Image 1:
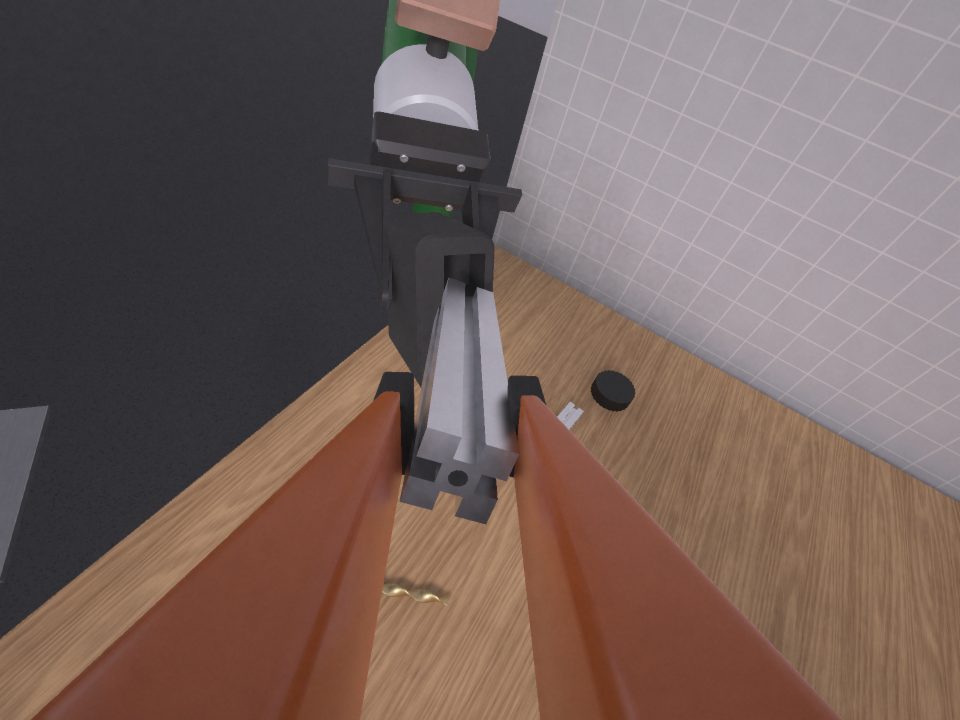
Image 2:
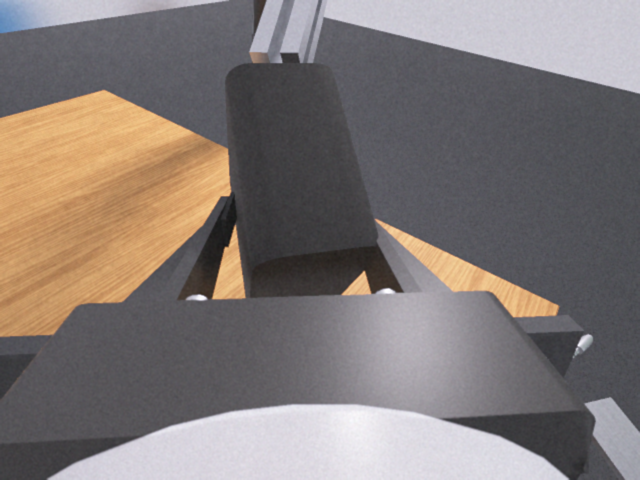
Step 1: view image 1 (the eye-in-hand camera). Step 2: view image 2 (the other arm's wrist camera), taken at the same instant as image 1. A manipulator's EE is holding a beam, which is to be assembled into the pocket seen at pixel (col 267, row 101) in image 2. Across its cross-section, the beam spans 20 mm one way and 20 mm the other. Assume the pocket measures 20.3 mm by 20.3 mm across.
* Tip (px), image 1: x=463, y=306
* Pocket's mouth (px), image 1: x=464, y=276
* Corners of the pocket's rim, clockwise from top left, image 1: x=444, y=255, x=485, y=253, x=483, y=295, x=443, y=298
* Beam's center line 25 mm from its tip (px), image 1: x=462, y=326
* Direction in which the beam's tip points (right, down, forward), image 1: [-0.02, -0.41, 0.91]
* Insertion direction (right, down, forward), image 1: [-0.38, -0.39, 0.84]
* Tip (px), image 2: x=278, y=73
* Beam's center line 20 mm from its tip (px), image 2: x=288, y=40
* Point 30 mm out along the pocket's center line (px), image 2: x=256, y=42
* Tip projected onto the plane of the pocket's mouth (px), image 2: x=287, y=114
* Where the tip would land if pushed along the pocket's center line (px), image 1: x=447, y=292
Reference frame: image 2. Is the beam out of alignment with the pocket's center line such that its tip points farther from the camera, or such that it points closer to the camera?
Closer
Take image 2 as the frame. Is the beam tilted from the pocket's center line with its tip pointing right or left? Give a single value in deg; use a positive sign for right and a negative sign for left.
-20
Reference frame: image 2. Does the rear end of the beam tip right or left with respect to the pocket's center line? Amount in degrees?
20° right
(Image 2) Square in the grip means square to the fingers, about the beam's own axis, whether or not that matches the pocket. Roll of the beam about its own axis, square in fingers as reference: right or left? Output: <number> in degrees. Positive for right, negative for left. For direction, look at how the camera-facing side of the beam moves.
-17
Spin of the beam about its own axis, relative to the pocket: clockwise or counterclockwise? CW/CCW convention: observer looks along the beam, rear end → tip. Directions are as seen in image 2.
Clockwise
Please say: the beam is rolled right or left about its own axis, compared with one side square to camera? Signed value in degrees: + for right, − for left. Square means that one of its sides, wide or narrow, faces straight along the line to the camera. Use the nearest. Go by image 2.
-25
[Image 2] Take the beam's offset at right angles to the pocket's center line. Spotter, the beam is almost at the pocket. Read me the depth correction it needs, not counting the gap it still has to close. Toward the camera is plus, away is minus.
+9.0 mm
